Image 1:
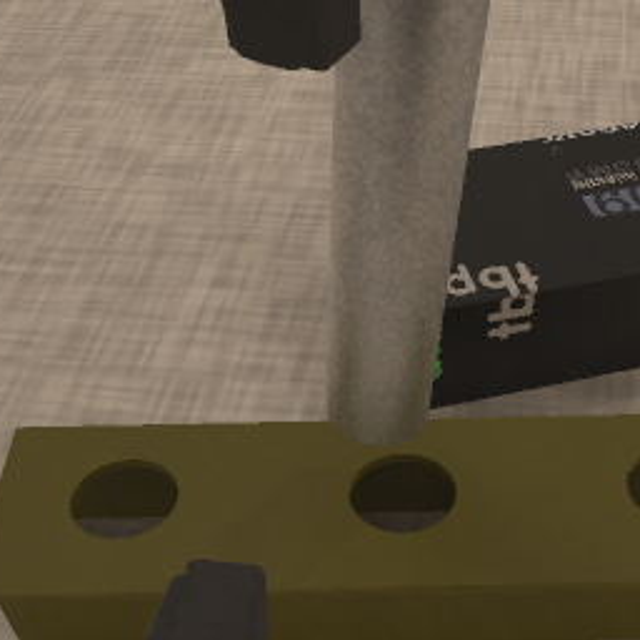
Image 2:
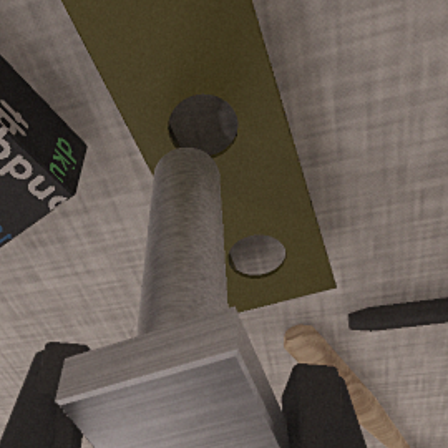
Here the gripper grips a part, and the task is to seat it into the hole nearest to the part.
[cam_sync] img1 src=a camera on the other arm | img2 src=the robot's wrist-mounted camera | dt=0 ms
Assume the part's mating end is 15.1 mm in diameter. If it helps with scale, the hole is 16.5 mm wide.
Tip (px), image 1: x=376, y=406
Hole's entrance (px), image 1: x=402, y=492
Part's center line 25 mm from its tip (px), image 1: x=389, y=265
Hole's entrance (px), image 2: x=202, y=128
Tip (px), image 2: x=186, y=179
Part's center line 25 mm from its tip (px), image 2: x=185, y=239
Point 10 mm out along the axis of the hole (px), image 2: x=202, y=152
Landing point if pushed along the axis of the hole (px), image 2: x=188, y=148
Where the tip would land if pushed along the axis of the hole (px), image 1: x=380, y=468

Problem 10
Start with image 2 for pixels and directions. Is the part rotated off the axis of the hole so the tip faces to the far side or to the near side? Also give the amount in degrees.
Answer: 8° to the far side

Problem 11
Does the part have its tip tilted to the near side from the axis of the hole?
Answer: No

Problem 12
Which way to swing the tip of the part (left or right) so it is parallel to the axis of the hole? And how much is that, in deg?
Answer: 1° right

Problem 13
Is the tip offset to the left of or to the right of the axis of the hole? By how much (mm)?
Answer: 3.2 mm left

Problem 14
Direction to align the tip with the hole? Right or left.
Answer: Right

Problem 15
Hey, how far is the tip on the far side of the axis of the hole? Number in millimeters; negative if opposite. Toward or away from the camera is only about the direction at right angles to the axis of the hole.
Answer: 5.2

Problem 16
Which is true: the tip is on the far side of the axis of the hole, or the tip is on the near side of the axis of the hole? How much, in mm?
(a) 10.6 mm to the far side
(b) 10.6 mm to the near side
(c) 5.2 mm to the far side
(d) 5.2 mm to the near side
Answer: c

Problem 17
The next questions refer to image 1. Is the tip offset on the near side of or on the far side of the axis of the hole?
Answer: Far side

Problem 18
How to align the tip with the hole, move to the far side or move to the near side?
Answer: Near side

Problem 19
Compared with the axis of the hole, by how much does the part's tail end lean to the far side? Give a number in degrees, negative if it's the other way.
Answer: -4
